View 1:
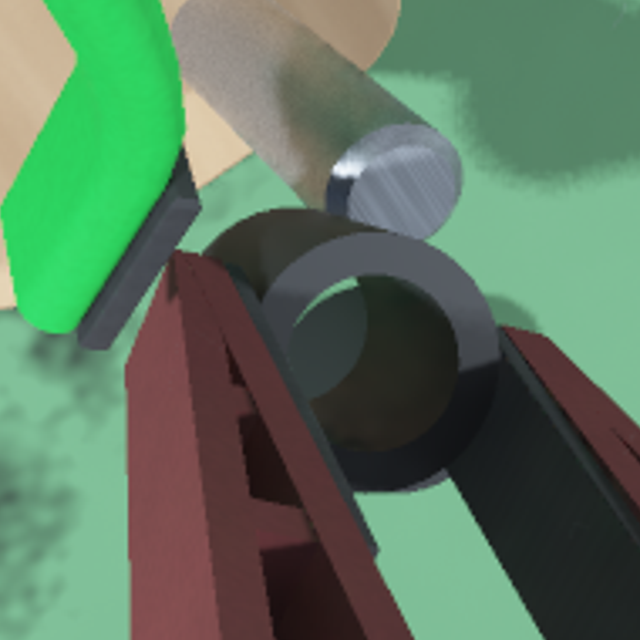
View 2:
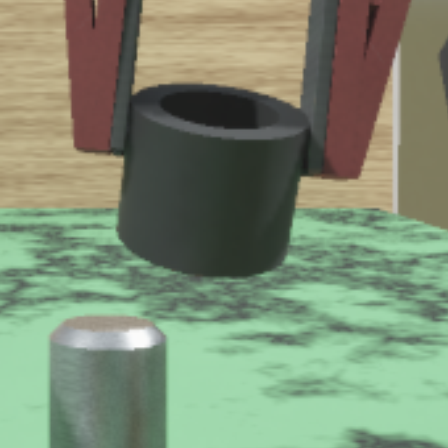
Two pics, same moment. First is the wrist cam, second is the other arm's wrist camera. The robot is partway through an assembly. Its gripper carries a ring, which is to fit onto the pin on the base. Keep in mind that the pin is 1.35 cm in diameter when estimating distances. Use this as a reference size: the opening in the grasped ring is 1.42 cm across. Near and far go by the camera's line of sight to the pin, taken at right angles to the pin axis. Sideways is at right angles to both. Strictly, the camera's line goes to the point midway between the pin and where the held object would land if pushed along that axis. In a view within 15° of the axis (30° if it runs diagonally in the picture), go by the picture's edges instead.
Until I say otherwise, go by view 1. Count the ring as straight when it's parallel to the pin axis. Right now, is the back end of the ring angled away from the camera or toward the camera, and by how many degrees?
Toward the camera, 15 degrees

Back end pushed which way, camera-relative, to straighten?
Away from the camera.

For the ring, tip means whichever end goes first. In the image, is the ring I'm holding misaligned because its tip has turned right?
No

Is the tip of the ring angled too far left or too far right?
Too far left

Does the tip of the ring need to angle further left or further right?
Further right

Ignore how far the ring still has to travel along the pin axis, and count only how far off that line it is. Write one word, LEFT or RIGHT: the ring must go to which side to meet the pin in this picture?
RIGHT

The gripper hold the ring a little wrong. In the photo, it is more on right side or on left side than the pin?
Left side
